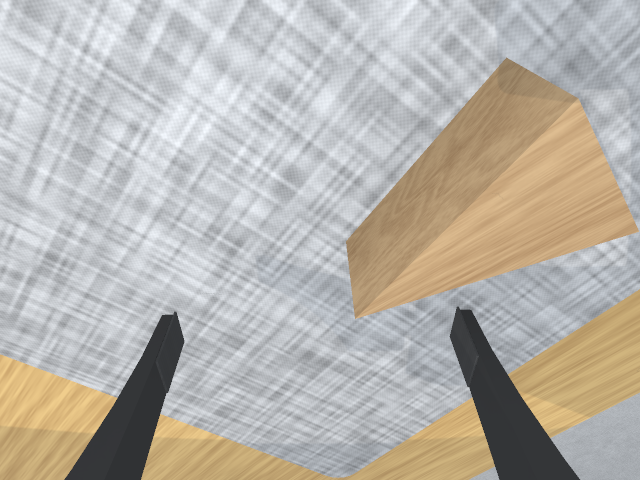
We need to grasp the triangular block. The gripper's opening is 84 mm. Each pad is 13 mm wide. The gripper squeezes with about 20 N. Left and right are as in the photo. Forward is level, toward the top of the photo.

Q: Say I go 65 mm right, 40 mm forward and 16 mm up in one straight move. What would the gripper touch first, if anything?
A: Nothing
